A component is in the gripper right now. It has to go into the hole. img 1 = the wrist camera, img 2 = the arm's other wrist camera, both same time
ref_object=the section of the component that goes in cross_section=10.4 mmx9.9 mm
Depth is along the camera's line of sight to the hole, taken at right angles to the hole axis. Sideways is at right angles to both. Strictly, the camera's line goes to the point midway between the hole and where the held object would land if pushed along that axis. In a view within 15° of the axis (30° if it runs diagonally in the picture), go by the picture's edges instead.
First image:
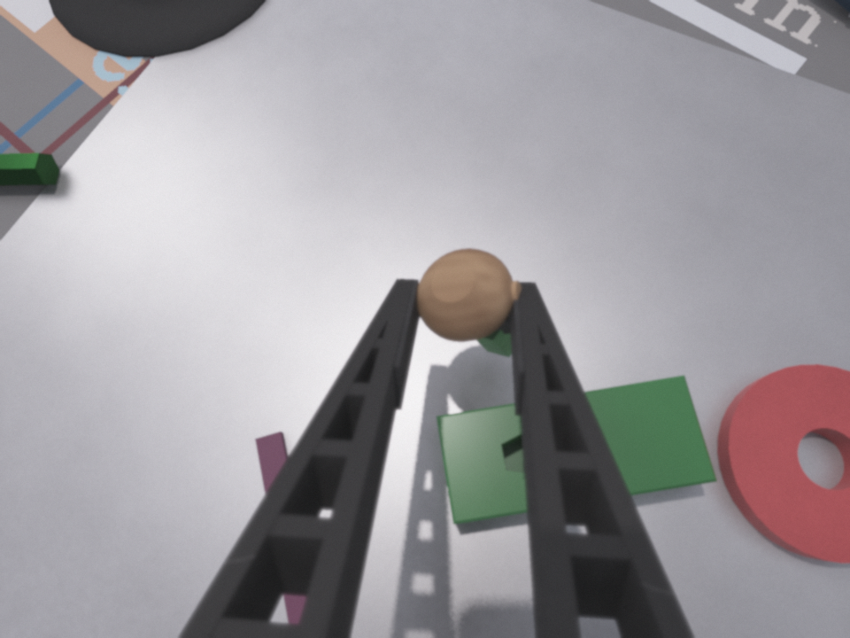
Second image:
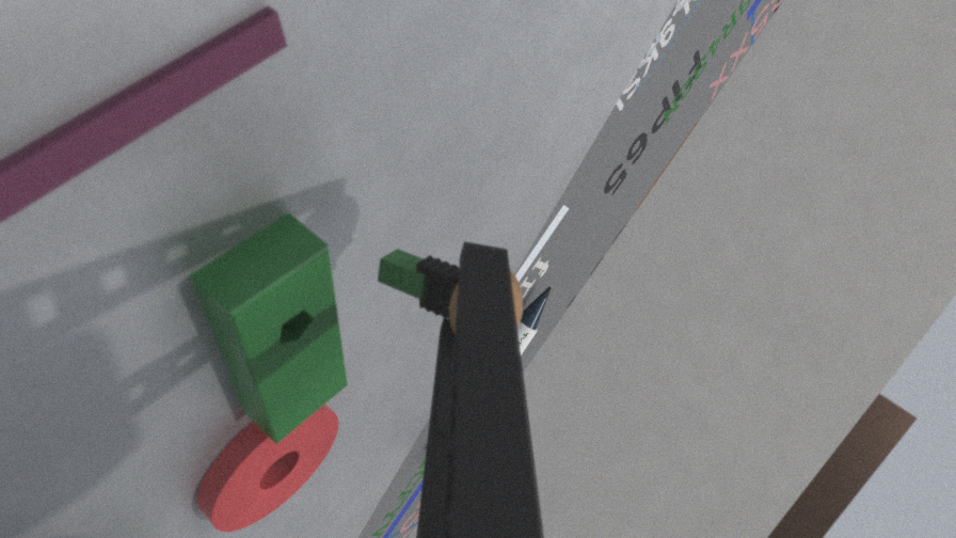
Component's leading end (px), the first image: (504, 339)
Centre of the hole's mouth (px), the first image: (521, 454)
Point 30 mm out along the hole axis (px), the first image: (533, 440)
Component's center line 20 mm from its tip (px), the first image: (481, 314)
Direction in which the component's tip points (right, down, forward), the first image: [0.38, 0.34, 0.86]
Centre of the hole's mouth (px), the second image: (295, 327)
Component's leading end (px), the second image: (389, 267)
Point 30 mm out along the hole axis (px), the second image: (379, 404)
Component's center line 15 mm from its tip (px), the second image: (431, 284)
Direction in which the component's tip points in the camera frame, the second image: [-0.80, -0.29, 0.53]
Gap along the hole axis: 1.6 mm
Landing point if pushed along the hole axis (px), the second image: (385, 264)
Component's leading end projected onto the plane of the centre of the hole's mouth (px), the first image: (503, 341)

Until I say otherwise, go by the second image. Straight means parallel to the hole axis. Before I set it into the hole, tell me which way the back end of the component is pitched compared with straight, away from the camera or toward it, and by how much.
Toward the camera by 14°

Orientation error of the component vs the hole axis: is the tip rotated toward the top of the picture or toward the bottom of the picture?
Down

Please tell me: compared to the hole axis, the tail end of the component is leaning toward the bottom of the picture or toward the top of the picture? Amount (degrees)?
12 degrees up

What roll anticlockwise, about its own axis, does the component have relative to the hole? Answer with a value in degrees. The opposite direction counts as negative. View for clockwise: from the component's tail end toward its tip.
-12

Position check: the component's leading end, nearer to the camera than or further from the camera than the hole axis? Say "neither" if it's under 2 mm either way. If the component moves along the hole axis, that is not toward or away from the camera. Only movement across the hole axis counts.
Further

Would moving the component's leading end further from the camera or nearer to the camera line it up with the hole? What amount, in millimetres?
13.3 mm nearer

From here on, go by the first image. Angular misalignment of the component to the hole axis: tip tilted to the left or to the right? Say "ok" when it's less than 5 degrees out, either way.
Right

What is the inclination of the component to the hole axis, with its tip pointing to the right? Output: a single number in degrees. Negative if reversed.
18
